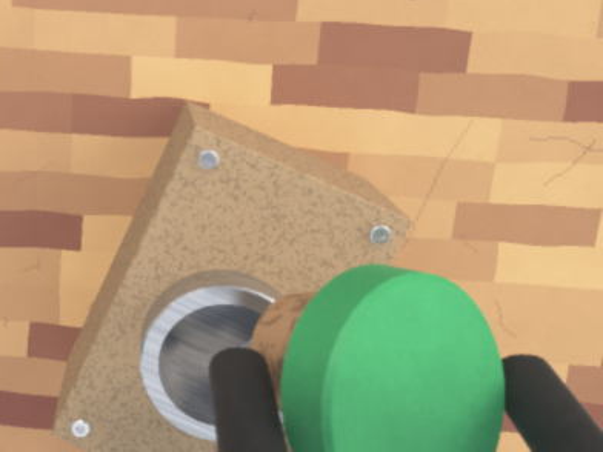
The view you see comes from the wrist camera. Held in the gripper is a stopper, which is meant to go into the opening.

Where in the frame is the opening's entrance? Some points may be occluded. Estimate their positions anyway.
(224, 366)

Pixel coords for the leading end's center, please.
(295, 349)

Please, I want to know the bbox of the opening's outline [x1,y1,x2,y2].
[158, 304, 292, 426]

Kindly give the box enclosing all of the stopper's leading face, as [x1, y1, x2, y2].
[250, 293, 338, 408]

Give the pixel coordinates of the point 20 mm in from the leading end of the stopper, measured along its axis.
(374, 381)

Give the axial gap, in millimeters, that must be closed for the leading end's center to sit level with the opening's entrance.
9 mm

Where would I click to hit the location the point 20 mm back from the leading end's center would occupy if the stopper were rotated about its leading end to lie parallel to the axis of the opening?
(322, 414)

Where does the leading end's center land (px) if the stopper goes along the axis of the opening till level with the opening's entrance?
(287, 327)

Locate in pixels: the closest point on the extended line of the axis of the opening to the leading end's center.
(229, 390)

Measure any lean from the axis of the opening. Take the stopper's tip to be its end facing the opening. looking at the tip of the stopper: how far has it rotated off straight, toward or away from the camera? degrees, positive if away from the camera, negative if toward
+6°

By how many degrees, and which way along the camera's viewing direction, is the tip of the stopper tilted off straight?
6° away from the camera

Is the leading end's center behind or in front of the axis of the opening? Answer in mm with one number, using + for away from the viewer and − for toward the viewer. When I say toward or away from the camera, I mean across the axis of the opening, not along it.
-5

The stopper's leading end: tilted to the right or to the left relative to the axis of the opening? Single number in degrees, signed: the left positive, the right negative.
30

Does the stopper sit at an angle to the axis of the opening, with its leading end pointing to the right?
No
